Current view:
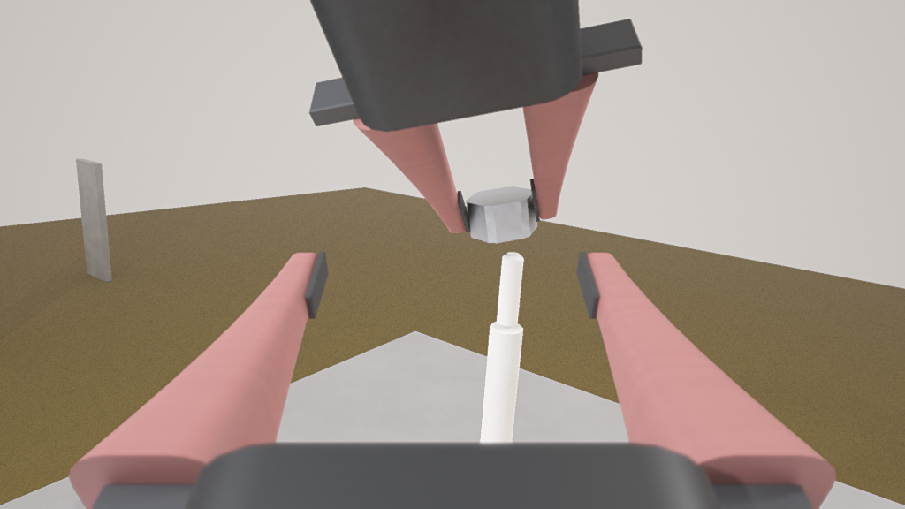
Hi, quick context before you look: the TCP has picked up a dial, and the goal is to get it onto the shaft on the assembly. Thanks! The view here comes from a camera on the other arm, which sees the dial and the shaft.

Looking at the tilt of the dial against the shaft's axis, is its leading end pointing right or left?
right
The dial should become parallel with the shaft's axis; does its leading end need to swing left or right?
left
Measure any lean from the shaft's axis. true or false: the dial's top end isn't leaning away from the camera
true
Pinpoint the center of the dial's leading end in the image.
[503, 231]
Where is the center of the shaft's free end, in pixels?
[513, 253]
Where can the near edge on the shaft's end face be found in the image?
[513, 255]
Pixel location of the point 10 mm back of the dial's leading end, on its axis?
[501, 206]
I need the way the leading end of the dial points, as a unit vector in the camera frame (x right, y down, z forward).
[0.13, 0.93, 0.34]
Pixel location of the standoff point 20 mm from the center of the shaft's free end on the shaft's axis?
[518, 201]
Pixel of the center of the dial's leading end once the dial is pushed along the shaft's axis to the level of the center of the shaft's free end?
[502, 252]
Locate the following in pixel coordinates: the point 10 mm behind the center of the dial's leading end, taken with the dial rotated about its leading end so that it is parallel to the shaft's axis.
[506, 205]
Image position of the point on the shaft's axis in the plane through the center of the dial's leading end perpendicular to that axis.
[515, 232]
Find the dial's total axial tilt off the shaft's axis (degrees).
12.6 degrees
